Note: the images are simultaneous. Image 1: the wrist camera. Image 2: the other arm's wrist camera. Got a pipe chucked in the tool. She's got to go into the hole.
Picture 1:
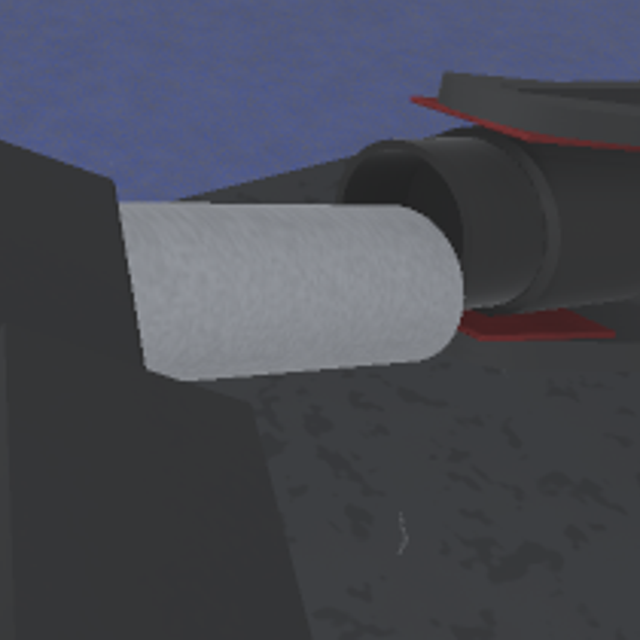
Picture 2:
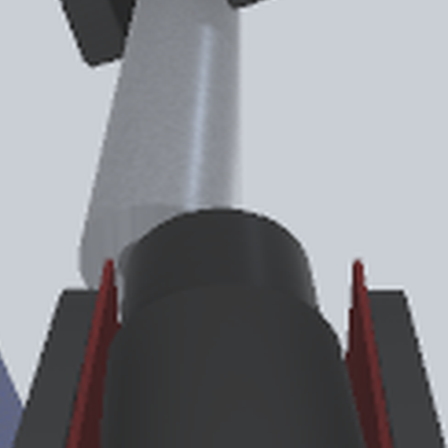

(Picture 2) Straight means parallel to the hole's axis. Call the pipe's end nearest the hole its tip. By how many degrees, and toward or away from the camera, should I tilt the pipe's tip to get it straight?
2 degrees, toward the camera.
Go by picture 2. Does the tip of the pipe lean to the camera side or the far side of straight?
It leans to the far side, by 2°.
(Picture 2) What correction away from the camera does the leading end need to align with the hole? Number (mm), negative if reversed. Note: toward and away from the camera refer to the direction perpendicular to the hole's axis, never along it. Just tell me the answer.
2.0
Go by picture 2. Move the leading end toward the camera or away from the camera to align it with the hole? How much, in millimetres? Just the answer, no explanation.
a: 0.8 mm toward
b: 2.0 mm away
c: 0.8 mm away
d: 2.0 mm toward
b
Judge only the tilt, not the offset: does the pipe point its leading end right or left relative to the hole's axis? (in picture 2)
left
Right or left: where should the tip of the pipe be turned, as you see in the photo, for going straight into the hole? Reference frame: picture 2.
right
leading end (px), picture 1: [397, 282]
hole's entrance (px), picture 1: [399, 225]
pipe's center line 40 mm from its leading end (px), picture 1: [180, 290]
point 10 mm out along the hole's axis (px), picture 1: [347, 229]
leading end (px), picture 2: [159, 267]
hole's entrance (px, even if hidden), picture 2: [217, 282]
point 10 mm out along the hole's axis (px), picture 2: [213, 235]
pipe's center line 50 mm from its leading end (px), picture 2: [180, 72]
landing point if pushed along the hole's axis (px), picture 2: [159, 272]
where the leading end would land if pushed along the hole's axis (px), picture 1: [402, 281]
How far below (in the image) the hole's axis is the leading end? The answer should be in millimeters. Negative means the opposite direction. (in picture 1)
7.4
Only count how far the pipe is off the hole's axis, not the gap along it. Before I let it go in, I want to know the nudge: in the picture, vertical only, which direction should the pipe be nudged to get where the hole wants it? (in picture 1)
Up
